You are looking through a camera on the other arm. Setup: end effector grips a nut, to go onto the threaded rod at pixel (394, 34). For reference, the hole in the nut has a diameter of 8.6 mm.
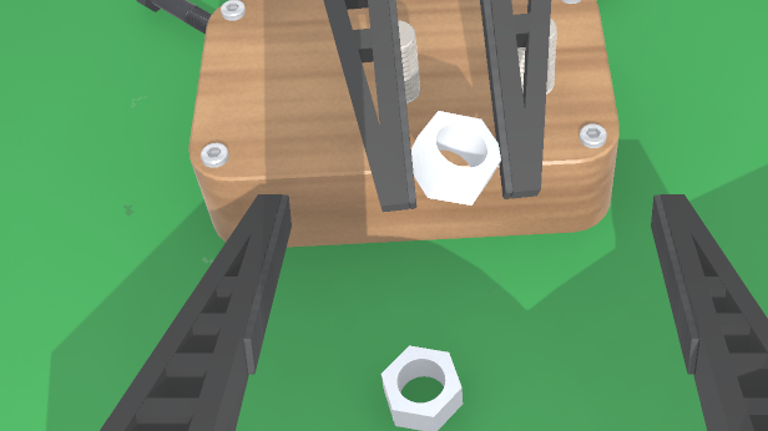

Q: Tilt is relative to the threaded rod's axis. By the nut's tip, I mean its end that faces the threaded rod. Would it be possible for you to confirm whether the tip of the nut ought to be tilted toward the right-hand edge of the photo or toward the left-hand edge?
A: It ought to be tilted toward the right-hand edge.
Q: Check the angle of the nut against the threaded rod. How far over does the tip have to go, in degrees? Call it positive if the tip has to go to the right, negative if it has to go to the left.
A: +21°
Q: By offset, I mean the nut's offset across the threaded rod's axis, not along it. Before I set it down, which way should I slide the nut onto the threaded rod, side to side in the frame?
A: Left
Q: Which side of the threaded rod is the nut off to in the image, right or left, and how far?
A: Right, 7.1 mm
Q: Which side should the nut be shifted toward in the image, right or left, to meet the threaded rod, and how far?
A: Left, 7.1 mm
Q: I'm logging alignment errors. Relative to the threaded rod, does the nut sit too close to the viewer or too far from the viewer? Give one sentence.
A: It sits too close to the viewer.
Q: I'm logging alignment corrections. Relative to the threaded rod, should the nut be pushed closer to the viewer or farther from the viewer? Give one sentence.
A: It should be pushed farther from the viewer.
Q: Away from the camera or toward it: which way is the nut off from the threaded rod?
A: toward
